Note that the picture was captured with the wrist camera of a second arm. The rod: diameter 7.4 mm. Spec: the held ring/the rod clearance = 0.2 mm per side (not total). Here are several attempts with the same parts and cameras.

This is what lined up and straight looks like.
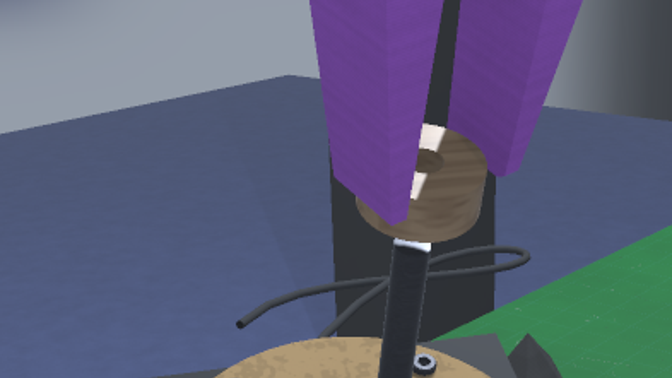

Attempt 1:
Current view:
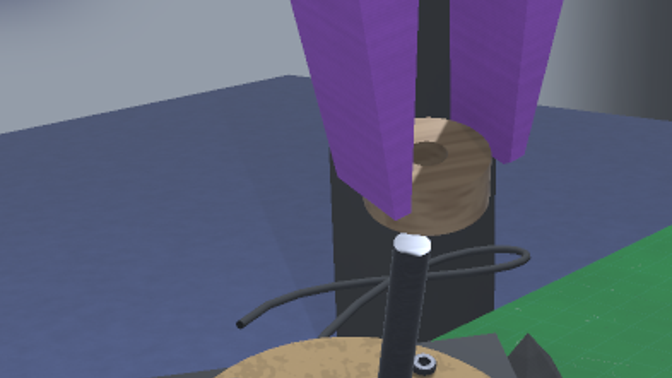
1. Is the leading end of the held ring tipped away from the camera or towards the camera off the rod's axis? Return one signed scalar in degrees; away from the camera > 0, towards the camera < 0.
-0.1
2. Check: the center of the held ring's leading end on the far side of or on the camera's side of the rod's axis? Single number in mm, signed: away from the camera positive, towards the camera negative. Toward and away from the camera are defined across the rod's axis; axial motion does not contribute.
0.0

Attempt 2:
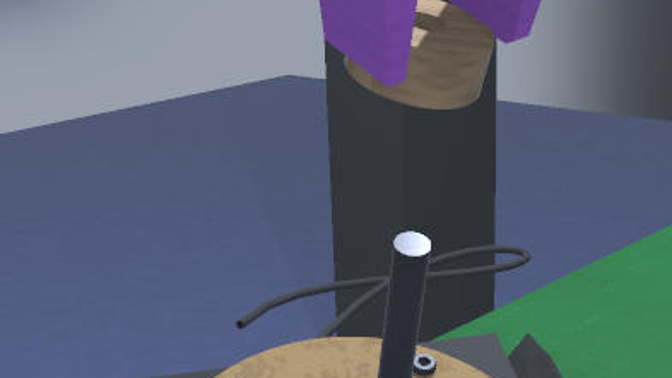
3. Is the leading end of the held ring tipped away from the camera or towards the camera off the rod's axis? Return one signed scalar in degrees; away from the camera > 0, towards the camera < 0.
-8.9
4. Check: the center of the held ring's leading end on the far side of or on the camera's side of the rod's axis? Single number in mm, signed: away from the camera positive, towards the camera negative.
-3.9

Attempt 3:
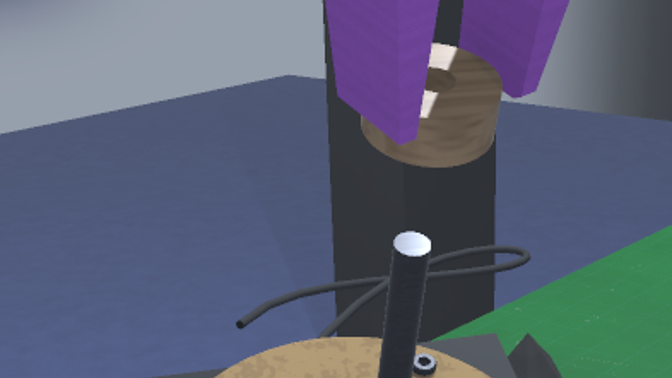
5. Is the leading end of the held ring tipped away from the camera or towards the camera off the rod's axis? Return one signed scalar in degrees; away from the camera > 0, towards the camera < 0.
0.0
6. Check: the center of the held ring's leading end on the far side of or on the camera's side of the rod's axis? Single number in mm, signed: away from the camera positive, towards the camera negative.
-3.5
